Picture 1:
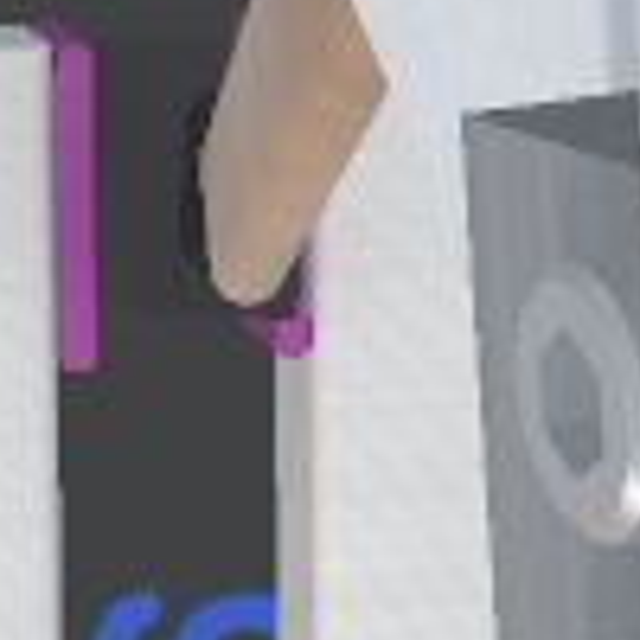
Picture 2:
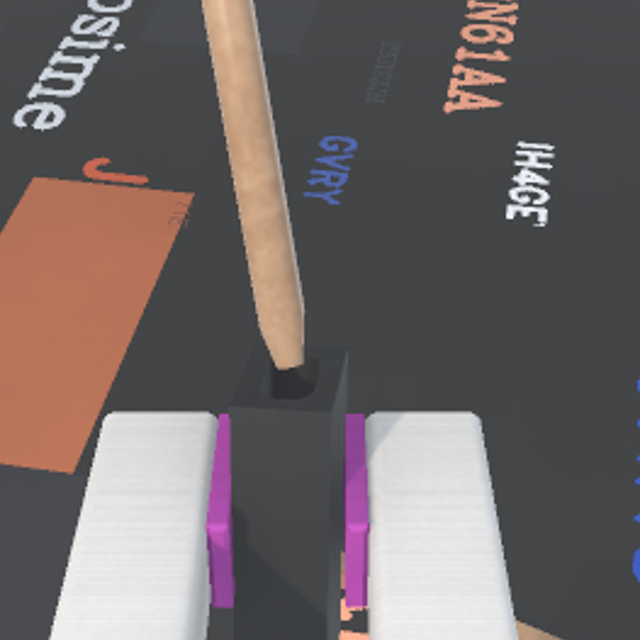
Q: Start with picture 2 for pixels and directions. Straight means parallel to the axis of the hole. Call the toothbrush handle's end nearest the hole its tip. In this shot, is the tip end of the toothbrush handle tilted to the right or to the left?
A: It's tilted to the right.
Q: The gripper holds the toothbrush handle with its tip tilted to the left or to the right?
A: The tip is tilted to the right.
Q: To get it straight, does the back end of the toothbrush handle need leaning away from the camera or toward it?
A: Toward the camera
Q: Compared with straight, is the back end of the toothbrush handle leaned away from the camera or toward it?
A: Away from the camera
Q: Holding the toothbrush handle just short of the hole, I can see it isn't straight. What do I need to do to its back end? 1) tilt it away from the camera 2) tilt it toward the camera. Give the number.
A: 2
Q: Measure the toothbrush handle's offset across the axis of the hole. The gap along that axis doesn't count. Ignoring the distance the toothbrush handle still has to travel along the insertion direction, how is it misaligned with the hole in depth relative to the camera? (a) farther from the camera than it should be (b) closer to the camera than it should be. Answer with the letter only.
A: b
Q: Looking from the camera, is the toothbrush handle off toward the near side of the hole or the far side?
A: Near side
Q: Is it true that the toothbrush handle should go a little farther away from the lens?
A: Yes
